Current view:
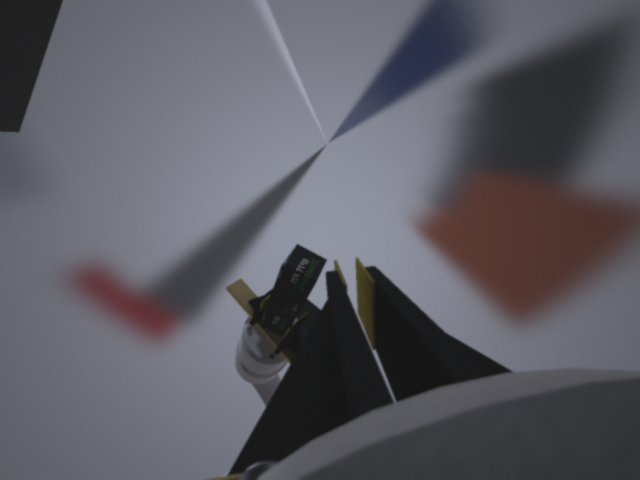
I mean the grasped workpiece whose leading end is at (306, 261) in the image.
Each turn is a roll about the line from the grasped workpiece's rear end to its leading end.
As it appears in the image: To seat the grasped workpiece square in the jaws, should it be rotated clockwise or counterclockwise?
clockwise
